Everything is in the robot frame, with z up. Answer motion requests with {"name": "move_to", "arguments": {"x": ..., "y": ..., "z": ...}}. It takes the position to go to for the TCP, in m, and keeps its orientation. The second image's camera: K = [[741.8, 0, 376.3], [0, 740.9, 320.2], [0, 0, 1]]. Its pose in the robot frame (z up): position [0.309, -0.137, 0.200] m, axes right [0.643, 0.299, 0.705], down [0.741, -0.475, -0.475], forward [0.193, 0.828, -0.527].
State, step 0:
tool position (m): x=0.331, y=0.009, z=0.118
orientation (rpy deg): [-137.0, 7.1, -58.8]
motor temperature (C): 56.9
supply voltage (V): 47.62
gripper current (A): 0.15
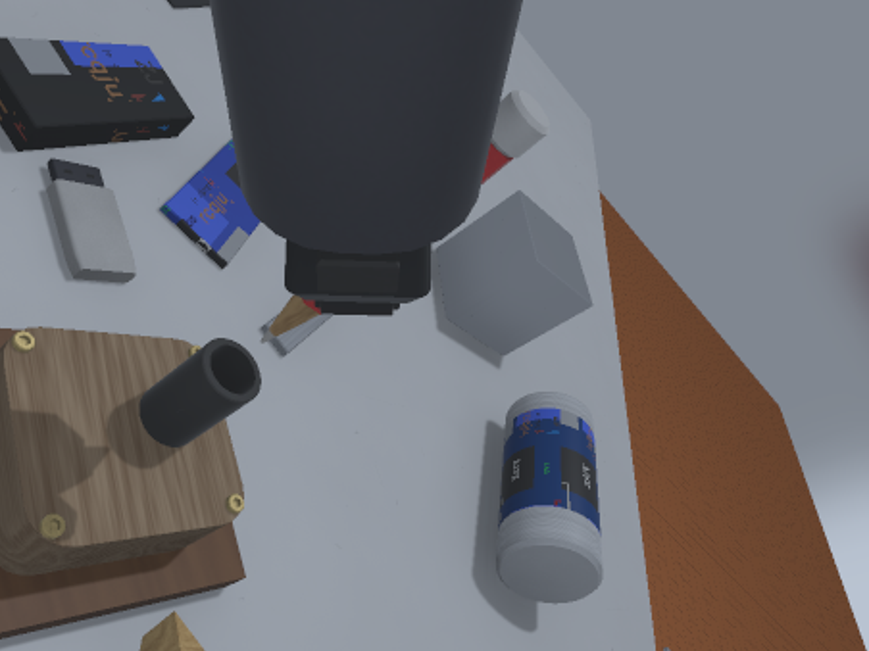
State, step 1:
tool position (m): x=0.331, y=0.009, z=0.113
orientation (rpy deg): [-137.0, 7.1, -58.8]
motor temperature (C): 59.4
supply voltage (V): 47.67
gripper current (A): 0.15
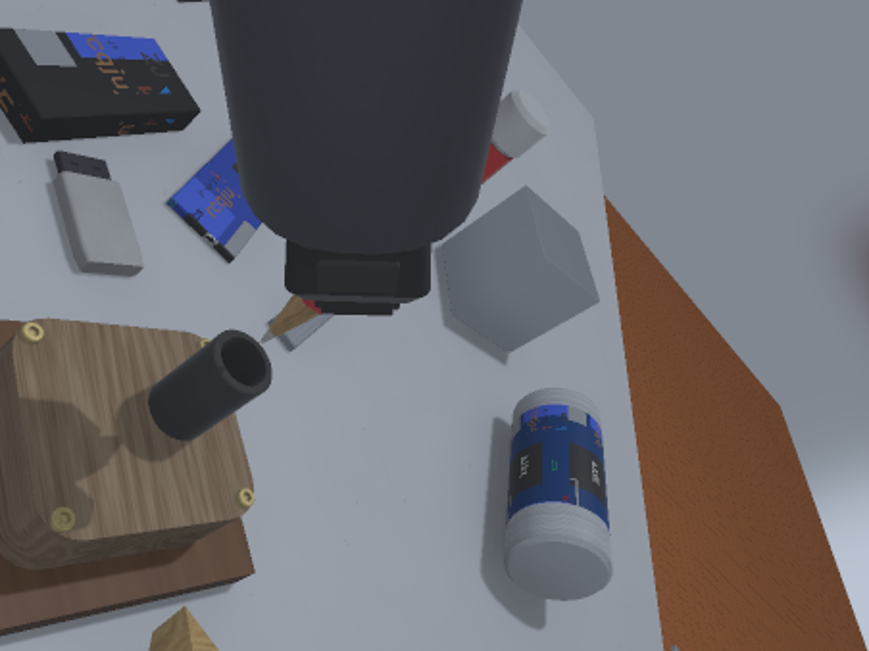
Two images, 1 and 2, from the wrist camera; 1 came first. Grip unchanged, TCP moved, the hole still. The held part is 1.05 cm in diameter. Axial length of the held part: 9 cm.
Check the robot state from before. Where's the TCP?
x=0.331, y=0.009, z=0.113

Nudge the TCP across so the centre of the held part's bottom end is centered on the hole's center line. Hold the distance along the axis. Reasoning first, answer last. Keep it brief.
Now at x=0.331, y=0.009, z=0.113
Move by x=0.002, y=0.003, z=0.000
x: 0.331 + 0.002 = 0.333
y: 0.009 + 0.003 = 0.012
z: 0.113 + 0.000 = 0.113
Final answer: {"name": "move_to", "arguments": {"x": 0.333, "y": 0.012, "z": 0.113}}
